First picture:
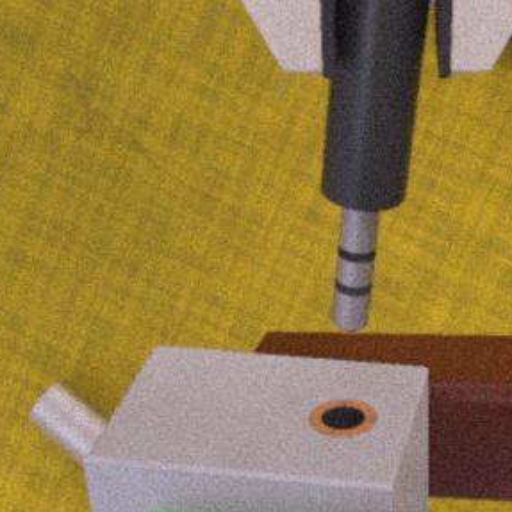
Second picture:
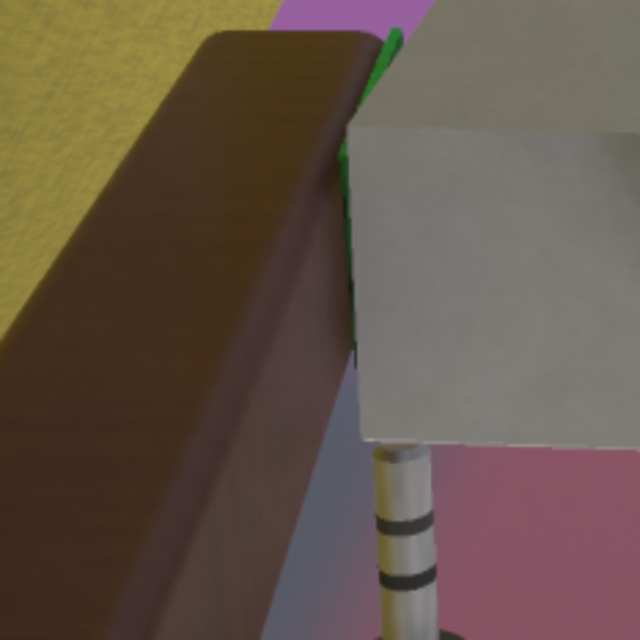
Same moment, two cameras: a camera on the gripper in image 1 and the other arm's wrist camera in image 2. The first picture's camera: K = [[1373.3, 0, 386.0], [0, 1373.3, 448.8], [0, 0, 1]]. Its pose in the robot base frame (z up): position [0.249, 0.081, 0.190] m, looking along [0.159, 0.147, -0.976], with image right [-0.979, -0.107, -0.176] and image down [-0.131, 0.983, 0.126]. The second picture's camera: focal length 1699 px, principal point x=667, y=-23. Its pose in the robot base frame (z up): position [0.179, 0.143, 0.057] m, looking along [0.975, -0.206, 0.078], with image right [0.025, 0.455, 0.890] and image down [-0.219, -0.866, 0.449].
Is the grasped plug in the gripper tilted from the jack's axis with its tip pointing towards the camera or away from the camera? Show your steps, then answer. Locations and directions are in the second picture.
Tip at x=400, y=443
10 mm back along its center line: x=408, y=597
If it were straight, that would be at x=406, y=586
The difference has a component of 12.8 px towards the camera
At about 9.55 px/mm, that's 12.8 / 9.55 = 1.3 mm
Its back end leans asin(1.3 / 10) = 7° that way, so its tip points away from the camera
=> Away
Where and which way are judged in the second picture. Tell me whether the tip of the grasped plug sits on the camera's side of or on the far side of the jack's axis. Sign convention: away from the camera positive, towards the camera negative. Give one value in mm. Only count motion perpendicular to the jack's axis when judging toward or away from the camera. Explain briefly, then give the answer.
The second picture: tip at x=400, y=443, jack at x=554, y=397
The first picture: tip at x=349, y=324, jack at x=343, y=418
Let g be the gap along the axis, d the offset away from the second picture's camera, and s the offset to the right in the second picture
s ≈ -9.3 mm
In the second picture it looks 2.5 mm out along the axis: 0.88 g - 0.47 d - 0.02 s = 2.5
In the first picture it looks 0.9 mm across the axis (right is positive): -0.92 d - 0.39 s = 0.9
Solving: g = 4.2 mm, d = 3.0 mm
=> 3.0
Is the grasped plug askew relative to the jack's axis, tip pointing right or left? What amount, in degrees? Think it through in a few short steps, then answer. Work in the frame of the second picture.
Tip at x=400, y=443
10 mm back along its center line: x=408, y=597
If it were straight, that would be at x=406, y=586
The difference has a component of 3.3 px right
At about 16.16 px/mm, that's 3.3 / 16.16 = 0.2 mm
Its back end leans asin(0.2 / 10) = 1° that way, so its tip points left
=> 1° left
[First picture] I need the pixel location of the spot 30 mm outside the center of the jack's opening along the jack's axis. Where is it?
x=330, y=93
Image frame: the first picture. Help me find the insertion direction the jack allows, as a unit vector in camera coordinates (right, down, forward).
[0.02, 0.83, 0.56]
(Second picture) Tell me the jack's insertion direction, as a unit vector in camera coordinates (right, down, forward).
[0.01, -0.97, -0.25]
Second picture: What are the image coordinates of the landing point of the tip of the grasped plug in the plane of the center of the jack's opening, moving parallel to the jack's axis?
x=398, y=382
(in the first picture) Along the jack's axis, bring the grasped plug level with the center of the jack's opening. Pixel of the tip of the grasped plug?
x=350, y=362
